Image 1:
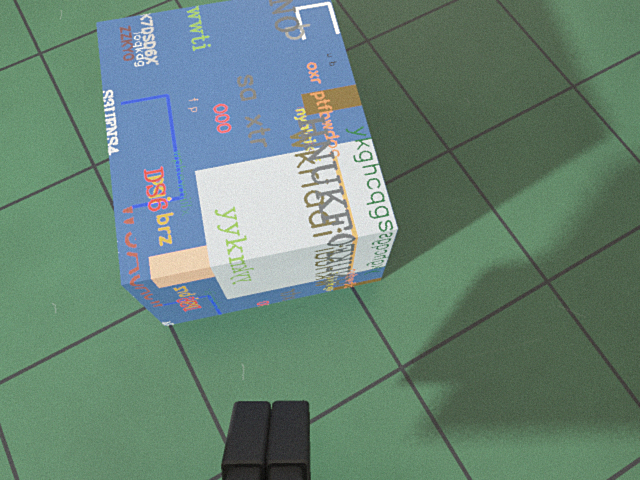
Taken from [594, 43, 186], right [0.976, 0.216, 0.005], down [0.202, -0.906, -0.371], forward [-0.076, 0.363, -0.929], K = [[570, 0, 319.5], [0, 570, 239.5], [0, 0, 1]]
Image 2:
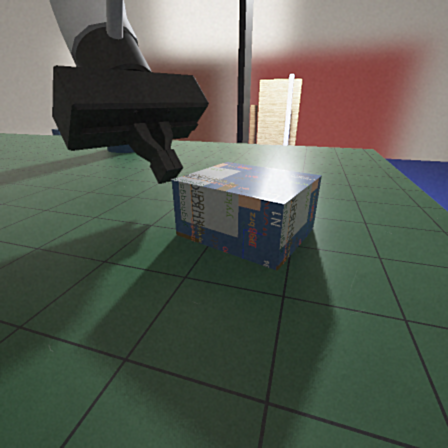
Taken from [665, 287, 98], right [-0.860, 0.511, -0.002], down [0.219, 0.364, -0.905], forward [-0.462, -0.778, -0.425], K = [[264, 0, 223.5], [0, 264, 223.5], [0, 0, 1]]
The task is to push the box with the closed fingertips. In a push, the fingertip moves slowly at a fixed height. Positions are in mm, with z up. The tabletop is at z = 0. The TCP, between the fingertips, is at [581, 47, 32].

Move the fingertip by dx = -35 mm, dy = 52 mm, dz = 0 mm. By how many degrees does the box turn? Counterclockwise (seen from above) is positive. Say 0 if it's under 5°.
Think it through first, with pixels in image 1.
The push goes from [273, 441] to [201, 230].
In image 1, it goes mostly up.
The center of mass is at [244, 157]. Projected to the push's height, it's at [241, 142].
The push's line passes left of the center of mass.
Pushing up, left of the center of mass, turns it clockwise.
Answer: -14

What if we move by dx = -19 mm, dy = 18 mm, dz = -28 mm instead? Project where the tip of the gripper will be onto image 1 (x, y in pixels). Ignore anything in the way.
[235, 372]

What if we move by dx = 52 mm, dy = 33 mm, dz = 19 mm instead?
[512, 345]

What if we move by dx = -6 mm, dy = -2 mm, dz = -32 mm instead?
[260, 446]

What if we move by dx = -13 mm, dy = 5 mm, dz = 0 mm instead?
[229, 411]

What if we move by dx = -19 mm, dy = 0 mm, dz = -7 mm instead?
[208, 426]
